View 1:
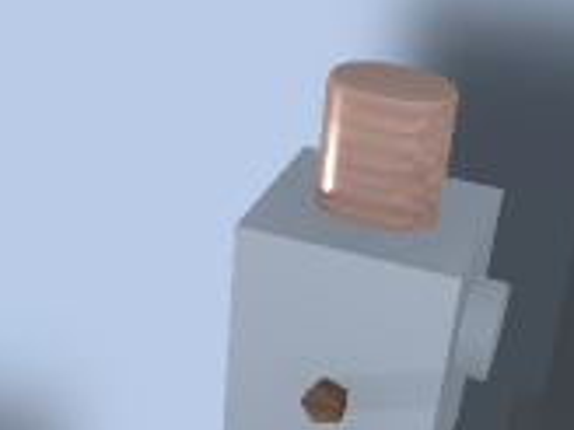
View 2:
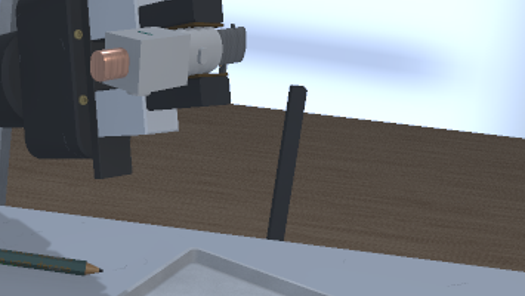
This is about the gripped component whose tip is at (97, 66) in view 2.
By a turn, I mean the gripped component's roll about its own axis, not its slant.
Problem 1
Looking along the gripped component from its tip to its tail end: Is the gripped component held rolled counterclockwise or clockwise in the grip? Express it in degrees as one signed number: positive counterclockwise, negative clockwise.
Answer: -17
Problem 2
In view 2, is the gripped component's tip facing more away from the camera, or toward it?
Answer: Toward
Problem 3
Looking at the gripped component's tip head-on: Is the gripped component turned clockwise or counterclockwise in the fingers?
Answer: Clockwise
